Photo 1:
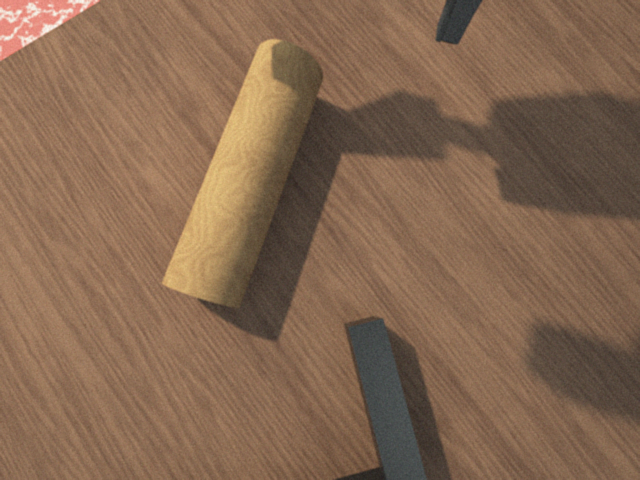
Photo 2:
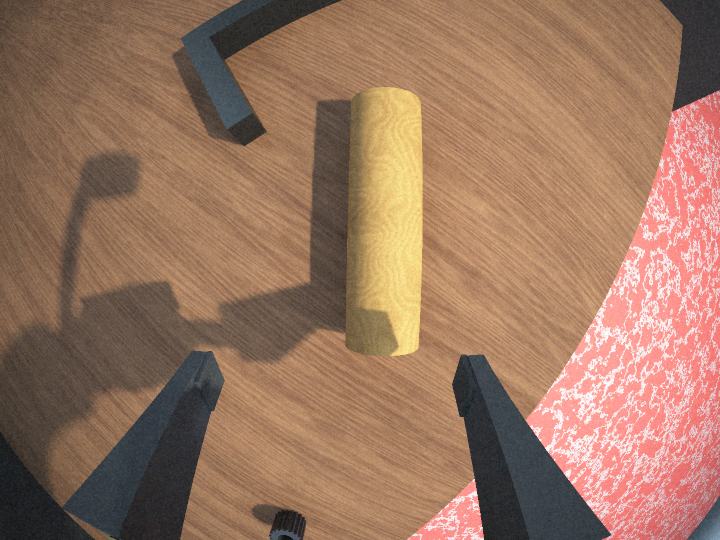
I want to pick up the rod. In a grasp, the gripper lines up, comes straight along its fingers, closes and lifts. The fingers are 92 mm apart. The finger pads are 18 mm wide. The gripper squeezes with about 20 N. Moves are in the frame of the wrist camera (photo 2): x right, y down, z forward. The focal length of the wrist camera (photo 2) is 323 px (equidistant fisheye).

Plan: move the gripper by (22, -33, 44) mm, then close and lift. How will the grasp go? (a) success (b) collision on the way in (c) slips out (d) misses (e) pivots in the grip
a

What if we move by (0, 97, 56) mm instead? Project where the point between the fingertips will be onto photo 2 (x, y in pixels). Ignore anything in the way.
(344, 485)
